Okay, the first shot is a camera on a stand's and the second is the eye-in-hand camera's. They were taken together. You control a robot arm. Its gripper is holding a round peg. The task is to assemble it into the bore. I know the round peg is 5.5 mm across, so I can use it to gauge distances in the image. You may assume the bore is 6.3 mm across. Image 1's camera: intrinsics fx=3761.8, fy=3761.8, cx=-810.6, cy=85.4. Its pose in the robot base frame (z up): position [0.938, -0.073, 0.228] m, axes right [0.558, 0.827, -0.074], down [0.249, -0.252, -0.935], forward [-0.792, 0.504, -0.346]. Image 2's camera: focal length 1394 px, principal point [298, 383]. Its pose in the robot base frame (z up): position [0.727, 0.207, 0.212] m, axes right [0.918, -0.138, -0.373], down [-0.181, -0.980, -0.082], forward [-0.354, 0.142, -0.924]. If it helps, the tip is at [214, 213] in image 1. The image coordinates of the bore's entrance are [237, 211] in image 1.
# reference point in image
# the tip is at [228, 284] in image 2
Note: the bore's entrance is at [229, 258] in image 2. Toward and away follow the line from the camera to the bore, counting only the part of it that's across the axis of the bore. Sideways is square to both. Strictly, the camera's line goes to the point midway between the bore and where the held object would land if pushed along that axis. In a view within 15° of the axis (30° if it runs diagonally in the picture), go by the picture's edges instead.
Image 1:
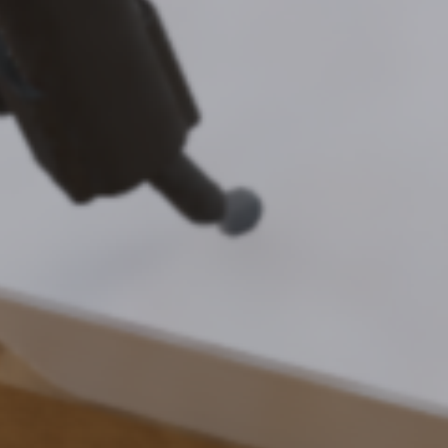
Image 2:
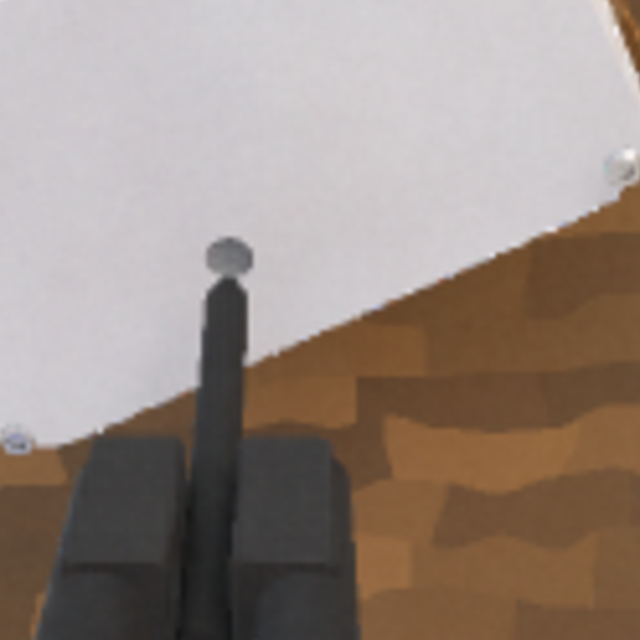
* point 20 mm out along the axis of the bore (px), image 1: [171, 148]
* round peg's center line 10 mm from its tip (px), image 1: [181, 182]
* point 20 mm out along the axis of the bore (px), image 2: [222, 357]
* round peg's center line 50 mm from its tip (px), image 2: [208, 581]
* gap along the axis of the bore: 3 mm
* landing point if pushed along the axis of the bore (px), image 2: [228, 271]
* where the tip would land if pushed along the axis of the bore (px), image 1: [223, 222]

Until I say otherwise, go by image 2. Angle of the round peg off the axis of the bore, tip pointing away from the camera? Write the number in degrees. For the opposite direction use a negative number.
0

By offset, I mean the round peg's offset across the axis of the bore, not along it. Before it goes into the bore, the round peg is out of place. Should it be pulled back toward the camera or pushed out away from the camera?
Pulled back

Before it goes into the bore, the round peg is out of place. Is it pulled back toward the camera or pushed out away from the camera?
Pushed out
